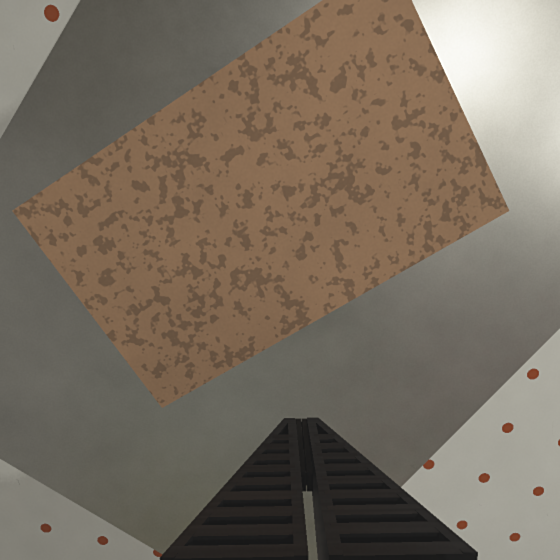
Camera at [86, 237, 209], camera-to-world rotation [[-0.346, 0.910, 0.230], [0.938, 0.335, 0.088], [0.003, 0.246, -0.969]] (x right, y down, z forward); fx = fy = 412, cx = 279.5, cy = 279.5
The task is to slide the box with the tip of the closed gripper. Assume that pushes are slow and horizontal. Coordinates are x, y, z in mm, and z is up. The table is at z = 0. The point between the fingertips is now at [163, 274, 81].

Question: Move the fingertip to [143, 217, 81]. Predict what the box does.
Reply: It slides, and turns clockwise by about 20° (seen from above).
